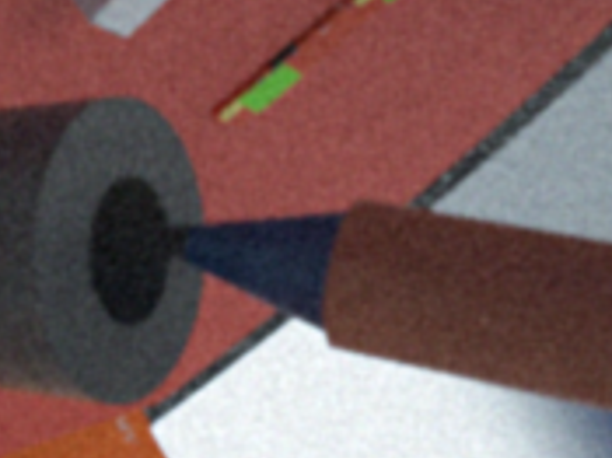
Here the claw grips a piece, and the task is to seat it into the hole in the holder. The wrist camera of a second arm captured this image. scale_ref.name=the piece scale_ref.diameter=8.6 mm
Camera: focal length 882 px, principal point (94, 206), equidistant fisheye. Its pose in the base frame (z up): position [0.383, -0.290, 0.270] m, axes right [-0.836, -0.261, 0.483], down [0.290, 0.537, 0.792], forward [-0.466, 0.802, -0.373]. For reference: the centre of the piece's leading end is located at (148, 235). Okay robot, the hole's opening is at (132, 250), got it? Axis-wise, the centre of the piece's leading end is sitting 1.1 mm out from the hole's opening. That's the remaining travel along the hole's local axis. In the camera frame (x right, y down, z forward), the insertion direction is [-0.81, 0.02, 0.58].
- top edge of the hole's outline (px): (133, 175)
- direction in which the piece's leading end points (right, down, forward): [-0.84, -0.16, 0.52]
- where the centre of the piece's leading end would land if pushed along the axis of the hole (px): (133, 235)
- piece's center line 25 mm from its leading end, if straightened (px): (570, 233)
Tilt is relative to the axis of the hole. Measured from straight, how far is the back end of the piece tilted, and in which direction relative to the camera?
4°, away from the camera
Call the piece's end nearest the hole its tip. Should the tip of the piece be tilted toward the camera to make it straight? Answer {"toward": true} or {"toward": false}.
{"toward": false}
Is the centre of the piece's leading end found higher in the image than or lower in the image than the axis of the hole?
higher
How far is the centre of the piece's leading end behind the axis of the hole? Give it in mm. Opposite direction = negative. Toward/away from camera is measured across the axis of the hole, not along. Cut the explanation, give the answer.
0
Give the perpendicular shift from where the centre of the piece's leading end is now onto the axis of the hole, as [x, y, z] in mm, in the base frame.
[0.4, 0.4, 0.8]
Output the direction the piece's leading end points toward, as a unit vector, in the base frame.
[0.42, 0.55, -0.73]
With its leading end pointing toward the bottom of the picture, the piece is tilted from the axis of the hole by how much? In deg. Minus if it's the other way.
-10
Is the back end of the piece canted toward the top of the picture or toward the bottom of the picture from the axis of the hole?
down
